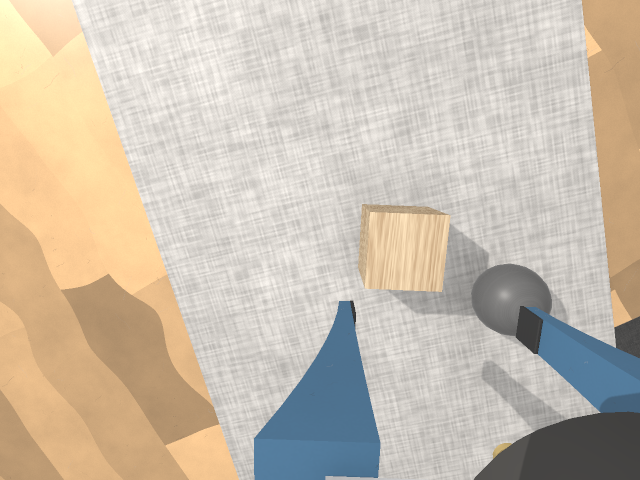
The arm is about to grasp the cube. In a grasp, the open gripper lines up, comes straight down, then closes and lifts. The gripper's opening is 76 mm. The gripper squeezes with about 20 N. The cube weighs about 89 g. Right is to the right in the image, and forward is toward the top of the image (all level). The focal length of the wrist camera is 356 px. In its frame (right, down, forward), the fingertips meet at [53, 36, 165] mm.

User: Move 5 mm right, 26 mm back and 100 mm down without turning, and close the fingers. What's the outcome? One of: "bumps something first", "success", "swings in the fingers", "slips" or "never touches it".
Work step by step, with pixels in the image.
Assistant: Open fingertips: [348, 294] and [450, 297]
Their height above the table: 32 mm
Way in: clear.
Between the pads: nothing. They close 4 mm to the side of it.
Answer: never touches it

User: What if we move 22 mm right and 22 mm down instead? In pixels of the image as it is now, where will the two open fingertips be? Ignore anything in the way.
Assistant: [390, 299] and [537, 304]

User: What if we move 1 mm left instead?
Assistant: [350, 316] and [515, 321]

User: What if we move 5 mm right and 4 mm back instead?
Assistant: [363, 324] and [528, 329]

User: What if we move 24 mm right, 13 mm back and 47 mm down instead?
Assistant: [386, 305] and [513, 309]

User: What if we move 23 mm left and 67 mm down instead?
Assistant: [309, 273] and [426, 277]

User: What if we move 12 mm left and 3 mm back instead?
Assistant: [326, 322] and [490, 328]

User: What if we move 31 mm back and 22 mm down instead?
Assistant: [348, 354] and [489, 358]
